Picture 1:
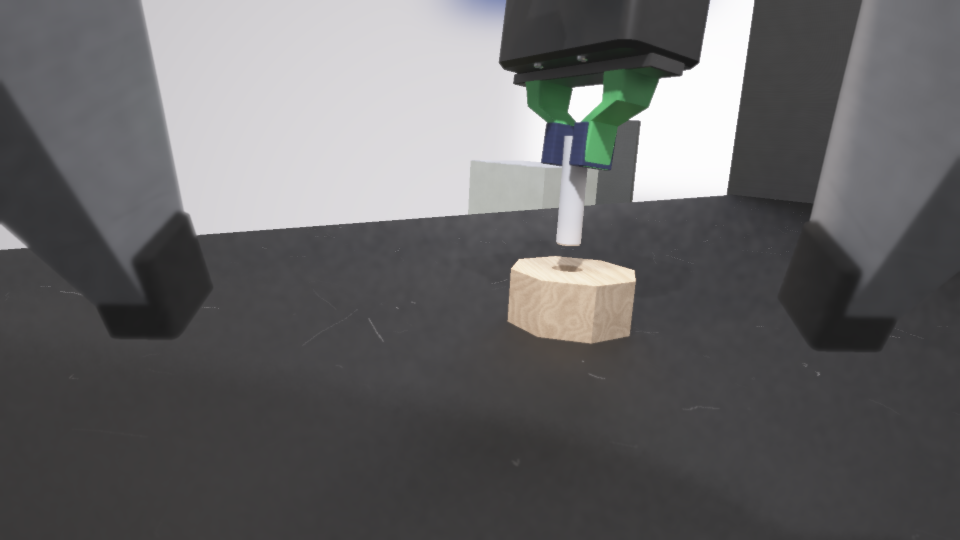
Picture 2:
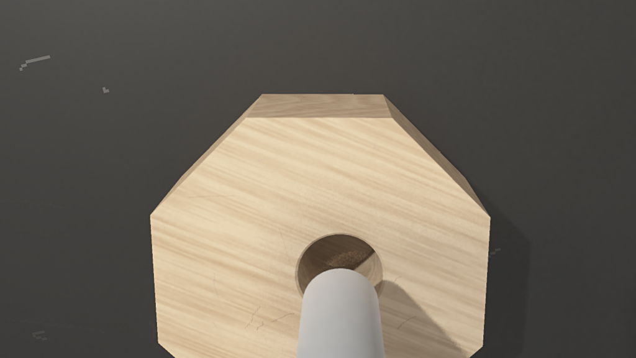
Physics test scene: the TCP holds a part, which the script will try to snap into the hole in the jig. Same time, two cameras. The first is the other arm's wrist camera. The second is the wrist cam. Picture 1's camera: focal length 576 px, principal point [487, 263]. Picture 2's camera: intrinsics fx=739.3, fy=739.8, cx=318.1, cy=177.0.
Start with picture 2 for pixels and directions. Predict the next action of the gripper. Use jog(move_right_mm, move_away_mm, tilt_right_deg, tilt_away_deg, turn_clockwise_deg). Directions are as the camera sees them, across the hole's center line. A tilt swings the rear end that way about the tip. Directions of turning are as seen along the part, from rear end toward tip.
jog(0.0, 0.7, 0, 0, 0)
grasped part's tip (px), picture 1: [568, 244]
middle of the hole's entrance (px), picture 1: [567, 268]
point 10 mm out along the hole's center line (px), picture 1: [568, 250]
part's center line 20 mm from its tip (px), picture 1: [571, 207]
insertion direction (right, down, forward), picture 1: [-0.05, 0.98, 0.22]
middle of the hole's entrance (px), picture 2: [340, 275]
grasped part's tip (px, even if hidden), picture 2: [340, 301]
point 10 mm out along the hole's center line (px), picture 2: [340, 296]
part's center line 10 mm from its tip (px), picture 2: [340, 327]
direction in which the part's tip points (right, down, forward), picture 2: [0.03, -0.26, 0.97]
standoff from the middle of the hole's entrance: 13.5 mm
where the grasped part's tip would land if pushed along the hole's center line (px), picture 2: [340, 272]
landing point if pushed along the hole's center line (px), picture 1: [566, 268]
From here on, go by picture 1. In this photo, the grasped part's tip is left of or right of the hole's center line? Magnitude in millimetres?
0.5 mm left
